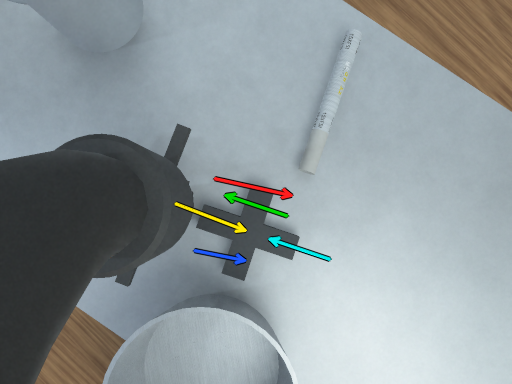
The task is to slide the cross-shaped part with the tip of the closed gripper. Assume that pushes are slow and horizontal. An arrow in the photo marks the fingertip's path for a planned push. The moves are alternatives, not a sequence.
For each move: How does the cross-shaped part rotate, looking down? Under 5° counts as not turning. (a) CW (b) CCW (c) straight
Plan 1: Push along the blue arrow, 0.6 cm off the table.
b
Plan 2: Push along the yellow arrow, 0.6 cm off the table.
c
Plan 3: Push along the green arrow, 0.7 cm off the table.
b
